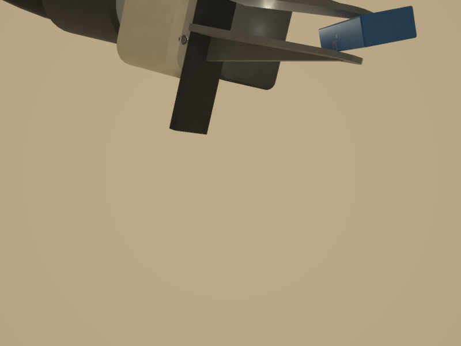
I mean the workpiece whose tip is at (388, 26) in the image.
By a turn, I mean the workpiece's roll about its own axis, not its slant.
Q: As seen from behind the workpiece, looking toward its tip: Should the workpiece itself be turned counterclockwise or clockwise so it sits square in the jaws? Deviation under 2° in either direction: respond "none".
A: counterclockwise
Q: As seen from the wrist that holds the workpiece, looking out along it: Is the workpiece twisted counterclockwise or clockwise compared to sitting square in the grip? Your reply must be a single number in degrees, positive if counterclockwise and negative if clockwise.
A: -23.8
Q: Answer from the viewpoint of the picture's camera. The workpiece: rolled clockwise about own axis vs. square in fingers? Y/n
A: no
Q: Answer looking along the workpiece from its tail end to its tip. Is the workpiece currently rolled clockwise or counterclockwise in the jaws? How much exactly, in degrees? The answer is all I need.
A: clockwise, 23.8°
